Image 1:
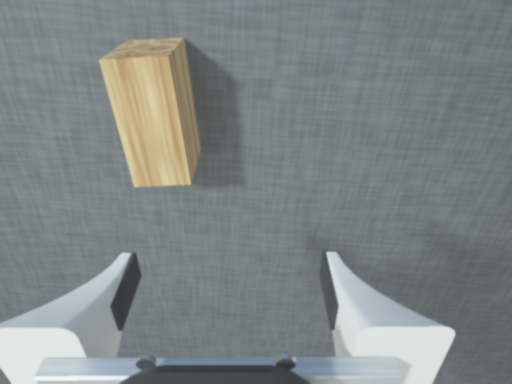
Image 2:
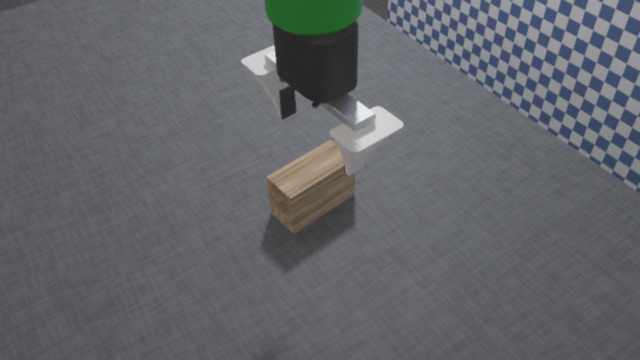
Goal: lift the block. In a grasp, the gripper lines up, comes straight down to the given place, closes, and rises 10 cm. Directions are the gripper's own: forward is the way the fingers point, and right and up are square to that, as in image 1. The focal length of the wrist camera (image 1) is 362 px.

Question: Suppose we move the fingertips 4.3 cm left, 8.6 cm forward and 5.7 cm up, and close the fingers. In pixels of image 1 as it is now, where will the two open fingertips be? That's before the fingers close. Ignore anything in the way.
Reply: [77, 52] and [217, 51]

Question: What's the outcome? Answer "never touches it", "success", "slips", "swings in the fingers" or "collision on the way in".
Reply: success

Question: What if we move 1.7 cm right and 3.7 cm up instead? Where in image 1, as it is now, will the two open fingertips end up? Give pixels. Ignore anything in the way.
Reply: [171, 178] and [385, 177]

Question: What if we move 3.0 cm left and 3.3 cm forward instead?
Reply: [92, 212] and [243, 211]
